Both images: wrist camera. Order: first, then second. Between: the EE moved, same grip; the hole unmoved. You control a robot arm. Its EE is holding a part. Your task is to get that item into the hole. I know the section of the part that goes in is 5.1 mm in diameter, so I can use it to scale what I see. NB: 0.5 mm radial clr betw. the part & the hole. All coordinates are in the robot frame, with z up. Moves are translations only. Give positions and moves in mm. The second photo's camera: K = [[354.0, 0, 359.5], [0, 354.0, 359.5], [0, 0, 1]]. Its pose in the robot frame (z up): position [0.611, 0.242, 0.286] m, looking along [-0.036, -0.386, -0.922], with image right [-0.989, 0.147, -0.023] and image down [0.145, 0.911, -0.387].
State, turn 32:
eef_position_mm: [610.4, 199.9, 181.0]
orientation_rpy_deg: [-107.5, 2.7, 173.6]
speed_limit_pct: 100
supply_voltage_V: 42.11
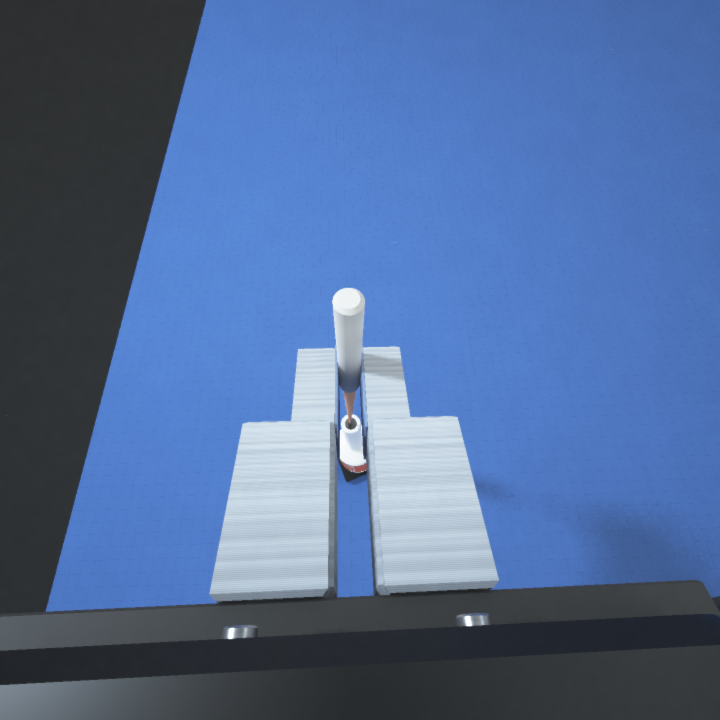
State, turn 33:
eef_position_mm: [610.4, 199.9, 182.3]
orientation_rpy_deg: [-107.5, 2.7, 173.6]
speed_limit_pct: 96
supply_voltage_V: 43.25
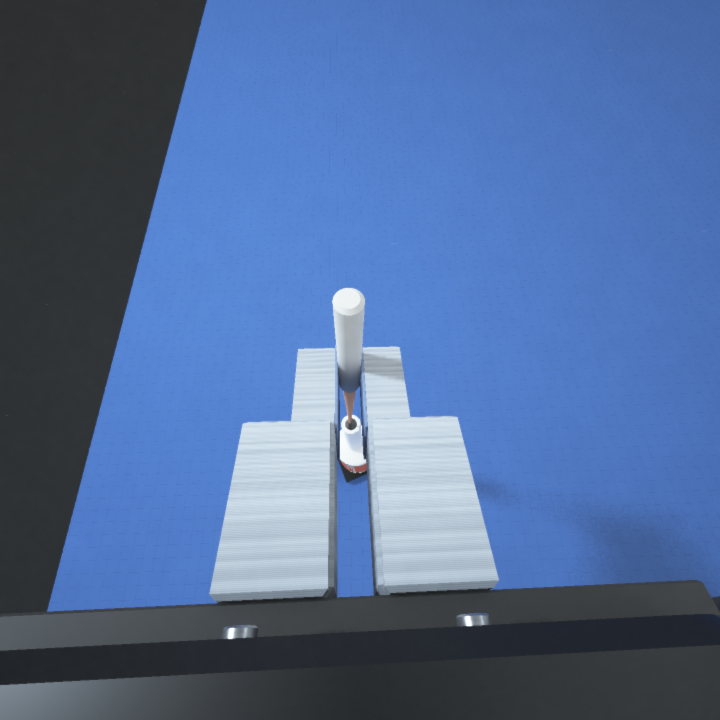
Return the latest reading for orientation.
[-107.5, 2.7, 173.6]

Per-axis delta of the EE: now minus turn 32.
[0.0, 0.0, 1.3]

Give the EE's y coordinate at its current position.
199.9 mm
